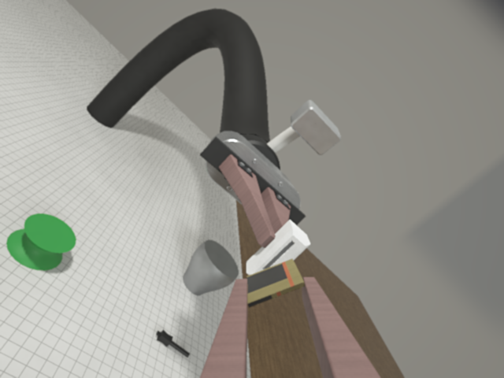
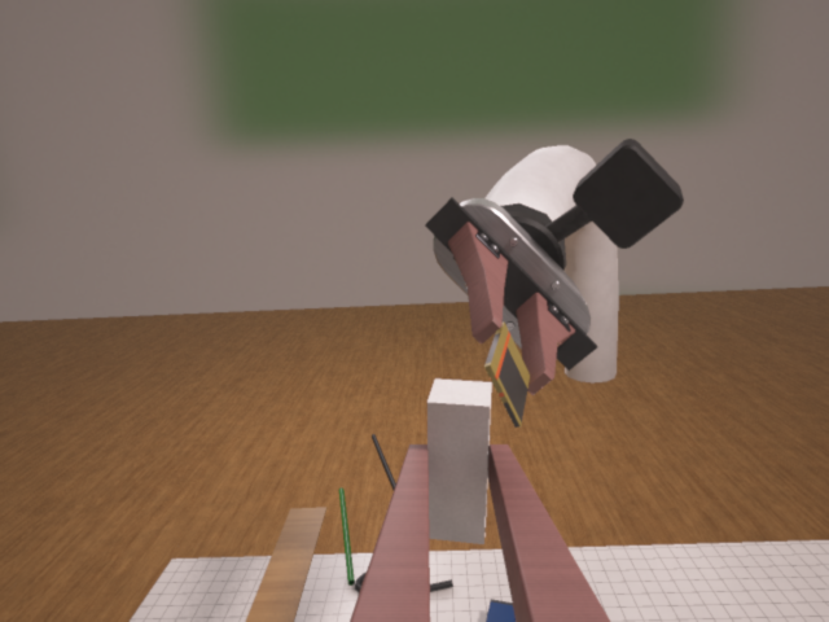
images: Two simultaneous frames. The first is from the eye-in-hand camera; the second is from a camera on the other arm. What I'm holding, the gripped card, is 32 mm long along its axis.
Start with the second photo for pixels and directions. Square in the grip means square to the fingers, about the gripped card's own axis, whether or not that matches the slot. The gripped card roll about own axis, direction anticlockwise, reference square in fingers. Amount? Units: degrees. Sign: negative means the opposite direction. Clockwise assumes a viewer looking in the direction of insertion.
20

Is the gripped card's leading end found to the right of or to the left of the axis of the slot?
right

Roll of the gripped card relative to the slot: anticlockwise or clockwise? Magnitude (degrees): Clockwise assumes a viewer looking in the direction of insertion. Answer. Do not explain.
26° clockwise

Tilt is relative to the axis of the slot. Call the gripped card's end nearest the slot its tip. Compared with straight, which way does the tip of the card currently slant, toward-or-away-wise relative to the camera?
Away from the camera

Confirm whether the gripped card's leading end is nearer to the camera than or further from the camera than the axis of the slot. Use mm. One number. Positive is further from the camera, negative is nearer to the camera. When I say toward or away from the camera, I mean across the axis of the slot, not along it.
-1
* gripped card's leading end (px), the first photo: (270, 269)
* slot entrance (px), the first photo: (278, 256)
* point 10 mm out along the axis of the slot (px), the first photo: (280, 264)
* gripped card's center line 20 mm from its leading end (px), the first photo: (273, 283)
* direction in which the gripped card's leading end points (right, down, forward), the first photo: [-0.03, -0.08, 1.00]
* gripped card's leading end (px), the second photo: (502, 397)
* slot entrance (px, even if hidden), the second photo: (469, 436)
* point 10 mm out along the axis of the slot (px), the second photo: (471, 419)
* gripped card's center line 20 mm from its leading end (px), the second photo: (510, 366)
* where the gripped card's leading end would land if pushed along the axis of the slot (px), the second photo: (501, 438)
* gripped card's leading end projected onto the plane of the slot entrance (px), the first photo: (267, 246)

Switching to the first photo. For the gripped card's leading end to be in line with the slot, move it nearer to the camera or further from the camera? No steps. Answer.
further
